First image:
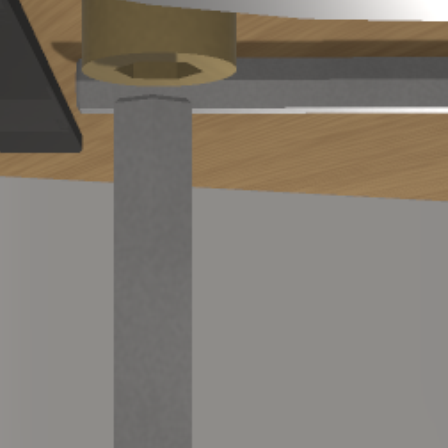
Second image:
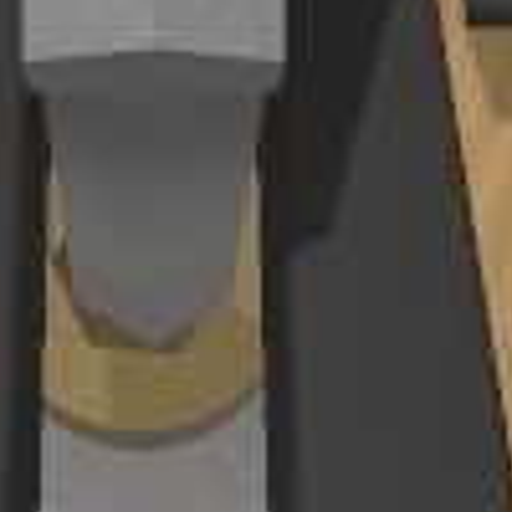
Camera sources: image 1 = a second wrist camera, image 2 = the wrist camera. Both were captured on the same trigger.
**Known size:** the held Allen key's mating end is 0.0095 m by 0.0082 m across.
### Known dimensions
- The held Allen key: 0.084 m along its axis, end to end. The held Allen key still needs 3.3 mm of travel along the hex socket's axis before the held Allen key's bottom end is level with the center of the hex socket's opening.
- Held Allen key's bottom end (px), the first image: [152, 101]
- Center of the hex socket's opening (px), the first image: [159, 70]
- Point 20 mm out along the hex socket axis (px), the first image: [159, 257]
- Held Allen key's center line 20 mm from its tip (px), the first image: [152, 288]
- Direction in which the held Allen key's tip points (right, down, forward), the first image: [0.00, -1.00, -0.01]
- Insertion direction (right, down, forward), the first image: [0.00, -1.00, -0.01]
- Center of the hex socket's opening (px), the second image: [141, 268]
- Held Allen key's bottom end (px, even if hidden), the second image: [153, 253]
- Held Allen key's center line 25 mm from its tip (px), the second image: [153, 181]
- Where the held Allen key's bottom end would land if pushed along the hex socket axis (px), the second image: [153, 261]
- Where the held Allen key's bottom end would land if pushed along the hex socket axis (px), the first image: [152, 71]

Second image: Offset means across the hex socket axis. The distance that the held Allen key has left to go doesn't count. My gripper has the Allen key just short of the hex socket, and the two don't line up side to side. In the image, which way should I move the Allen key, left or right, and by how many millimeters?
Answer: Left, 1 mm

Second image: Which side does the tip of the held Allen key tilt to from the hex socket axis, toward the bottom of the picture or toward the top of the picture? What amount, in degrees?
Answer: 0°
